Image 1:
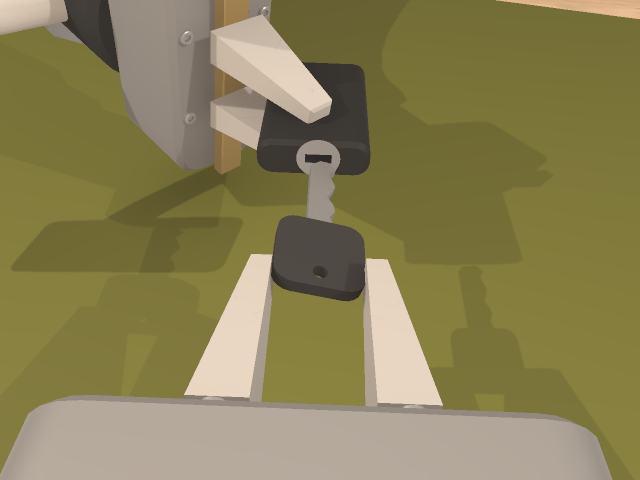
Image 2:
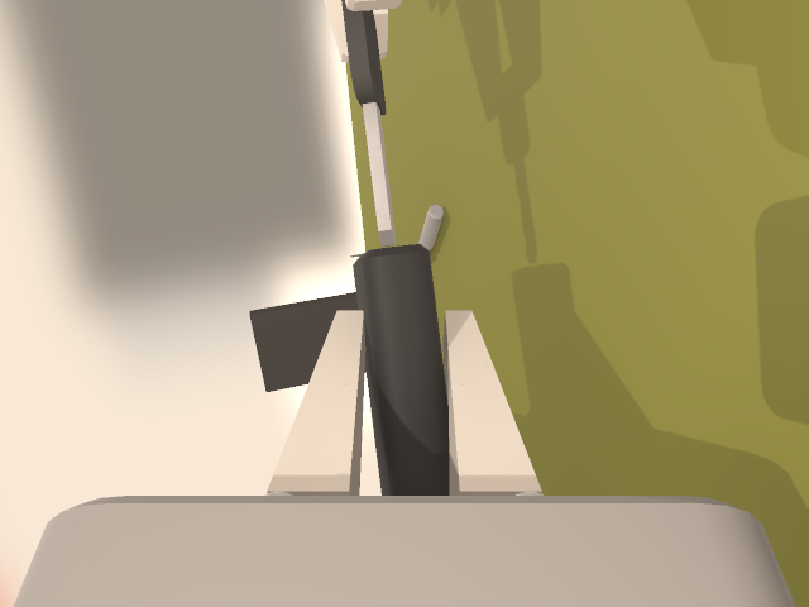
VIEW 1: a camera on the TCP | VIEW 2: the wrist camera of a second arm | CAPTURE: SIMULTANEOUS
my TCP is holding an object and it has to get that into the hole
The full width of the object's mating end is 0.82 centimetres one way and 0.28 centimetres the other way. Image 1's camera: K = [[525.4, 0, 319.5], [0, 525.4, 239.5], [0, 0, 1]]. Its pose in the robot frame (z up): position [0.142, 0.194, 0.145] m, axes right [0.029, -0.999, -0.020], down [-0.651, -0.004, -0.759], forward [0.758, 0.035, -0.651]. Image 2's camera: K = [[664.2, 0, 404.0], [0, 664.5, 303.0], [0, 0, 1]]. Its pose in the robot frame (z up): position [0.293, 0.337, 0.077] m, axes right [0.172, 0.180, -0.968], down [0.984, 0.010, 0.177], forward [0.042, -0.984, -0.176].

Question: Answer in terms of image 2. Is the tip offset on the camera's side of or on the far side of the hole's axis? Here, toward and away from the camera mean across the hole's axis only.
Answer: Far side
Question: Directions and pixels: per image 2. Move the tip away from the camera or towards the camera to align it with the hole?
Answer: Towards
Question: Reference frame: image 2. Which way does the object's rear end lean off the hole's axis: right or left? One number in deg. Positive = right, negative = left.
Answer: 0
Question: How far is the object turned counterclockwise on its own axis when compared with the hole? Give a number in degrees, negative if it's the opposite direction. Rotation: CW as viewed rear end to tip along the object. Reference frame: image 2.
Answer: -13
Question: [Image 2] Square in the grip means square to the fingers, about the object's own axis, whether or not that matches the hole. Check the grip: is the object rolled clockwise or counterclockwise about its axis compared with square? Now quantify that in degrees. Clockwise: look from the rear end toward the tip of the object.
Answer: Clockwise, 13°
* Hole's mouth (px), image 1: [318, 158]
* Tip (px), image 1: [323, 165]
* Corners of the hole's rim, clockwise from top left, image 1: [304, 154], [331, 155], [331, 163], [304, 162]
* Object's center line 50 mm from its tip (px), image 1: [318, 281]
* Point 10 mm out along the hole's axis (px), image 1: [317, 177]
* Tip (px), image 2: [388, 245]
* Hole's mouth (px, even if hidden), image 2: [383, 252]
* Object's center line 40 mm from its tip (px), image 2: [365, 55]
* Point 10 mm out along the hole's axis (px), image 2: [377, 204]
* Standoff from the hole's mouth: 1.4 mm
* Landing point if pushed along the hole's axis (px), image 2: [389, 252]
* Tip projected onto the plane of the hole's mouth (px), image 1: [323, 162]
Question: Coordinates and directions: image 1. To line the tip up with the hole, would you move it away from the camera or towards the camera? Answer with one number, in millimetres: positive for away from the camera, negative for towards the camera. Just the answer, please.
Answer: -1.5
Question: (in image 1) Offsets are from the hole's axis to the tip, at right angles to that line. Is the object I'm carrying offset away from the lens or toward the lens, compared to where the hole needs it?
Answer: It's offset away from the lens.
